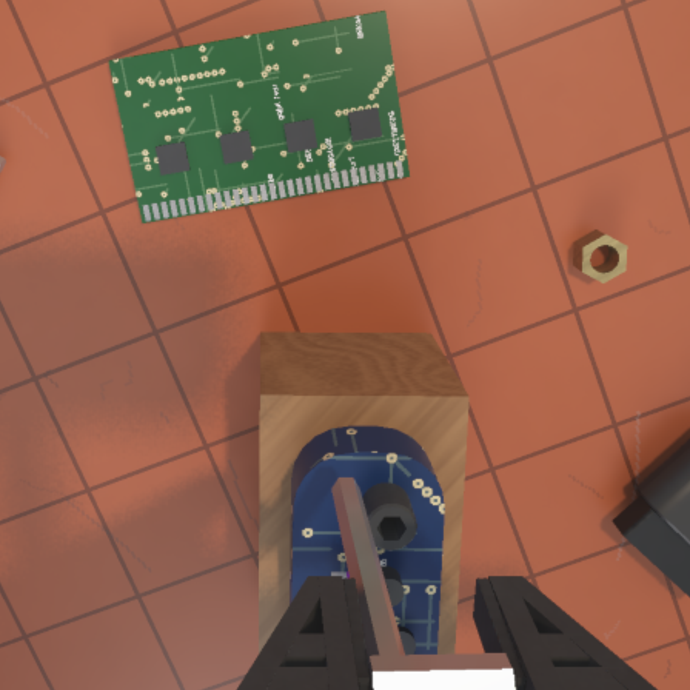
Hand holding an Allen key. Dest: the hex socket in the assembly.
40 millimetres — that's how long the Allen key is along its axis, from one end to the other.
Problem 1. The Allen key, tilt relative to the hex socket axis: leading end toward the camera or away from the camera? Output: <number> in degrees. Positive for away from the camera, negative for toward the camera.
+0.4
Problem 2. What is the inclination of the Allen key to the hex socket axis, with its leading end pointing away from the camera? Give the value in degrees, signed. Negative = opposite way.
+0.4
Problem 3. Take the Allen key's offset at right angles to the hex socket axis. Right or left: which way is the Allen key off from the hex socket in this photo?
It's off to the left.
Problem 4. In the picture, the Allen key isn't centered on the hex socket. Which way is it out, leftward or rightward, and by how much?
Leftward, 6.0 mm
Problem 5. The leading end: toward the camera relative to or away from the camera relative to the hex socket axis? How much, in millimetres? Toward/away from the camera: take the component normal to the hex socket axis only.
11.1 mm toward
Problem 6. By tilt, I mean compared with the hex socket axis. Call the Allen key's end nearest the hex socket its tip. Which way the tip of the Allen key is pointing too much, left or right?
It points too much to the left.
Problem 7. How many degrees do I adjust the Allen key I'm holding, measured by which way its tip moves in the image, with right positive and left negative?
1.6°
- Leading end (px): [345, 487]
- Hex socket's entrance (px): [391, 528]
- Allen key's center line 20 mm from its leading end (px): [365, 571]
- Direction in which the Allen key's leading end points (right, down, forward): [-0.03, -0.15, 0.99]
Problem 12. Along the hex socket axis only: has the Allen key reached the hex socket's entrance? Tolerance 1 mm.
No
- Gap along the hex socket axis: 3.0 mm
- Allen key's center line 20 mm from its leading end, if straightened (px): [361, 573]
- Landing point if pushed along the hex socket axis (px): [343, 477]
